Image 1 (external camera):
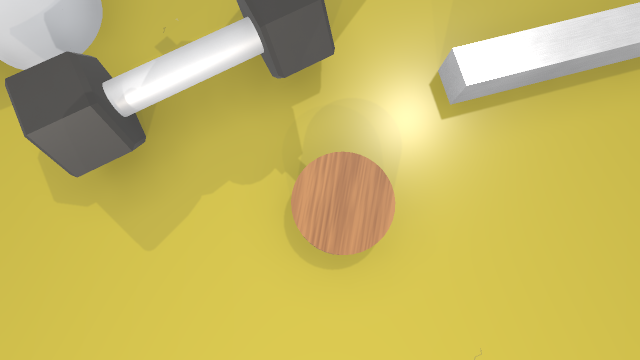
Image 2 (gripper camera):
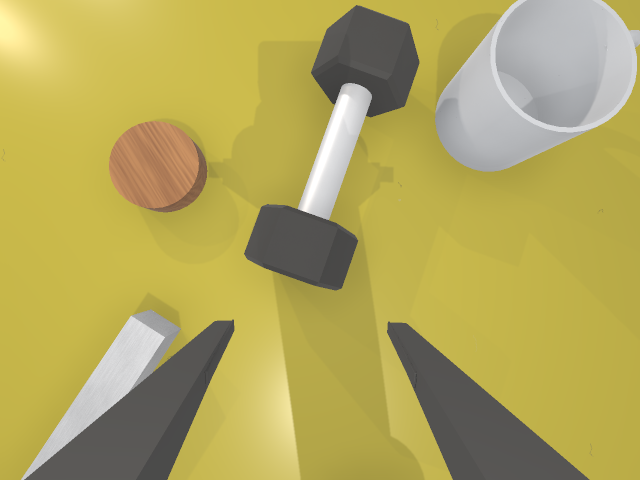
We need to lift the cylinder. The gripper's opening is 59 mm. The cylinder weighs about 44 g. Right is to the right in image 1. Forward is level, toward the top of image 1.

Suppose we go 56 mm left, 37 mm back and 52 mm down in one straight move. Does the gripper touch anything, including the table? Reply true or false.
false
